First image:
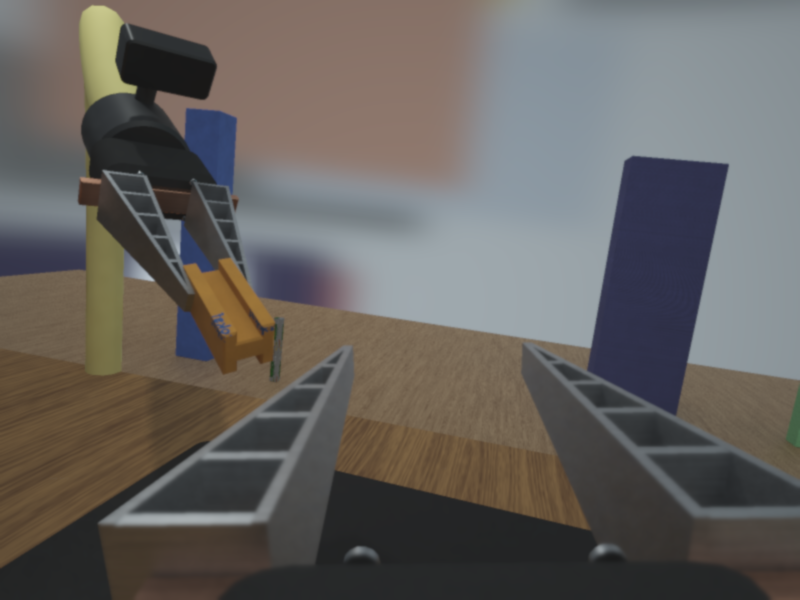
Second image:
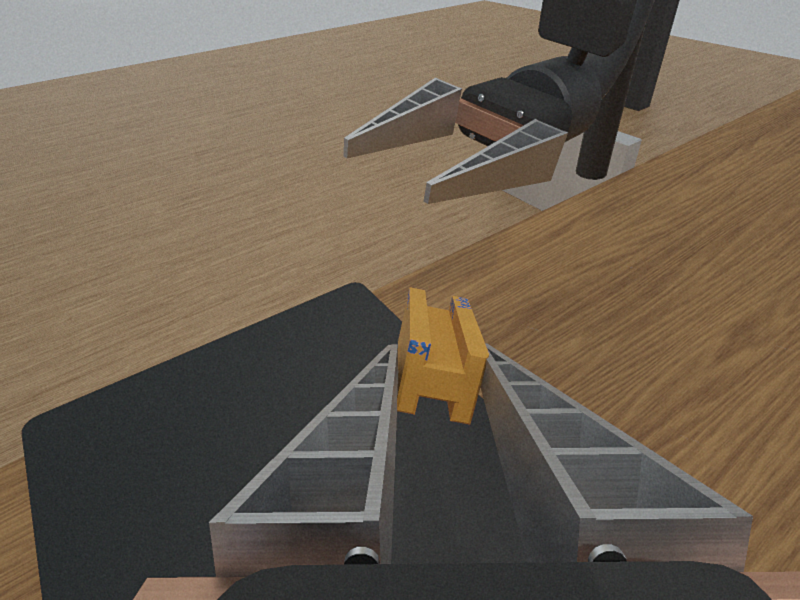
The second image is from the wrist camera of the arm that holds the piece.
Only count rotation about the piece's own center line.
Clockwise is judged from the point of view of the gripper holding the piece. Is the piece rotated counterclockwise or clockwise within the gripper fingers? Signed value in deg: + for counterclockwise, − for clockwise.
-13
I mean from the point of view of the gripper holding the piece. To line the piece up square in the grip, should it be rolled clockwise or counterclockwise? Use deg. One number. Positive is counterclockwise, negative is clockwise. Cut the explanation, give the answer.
13
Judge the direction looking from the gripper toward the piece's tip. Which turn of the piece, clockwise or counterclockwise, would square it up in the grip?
Counterclockwise
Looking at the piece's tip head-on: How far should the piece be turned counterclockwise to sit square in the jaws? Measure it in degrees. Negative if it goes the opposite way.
-13
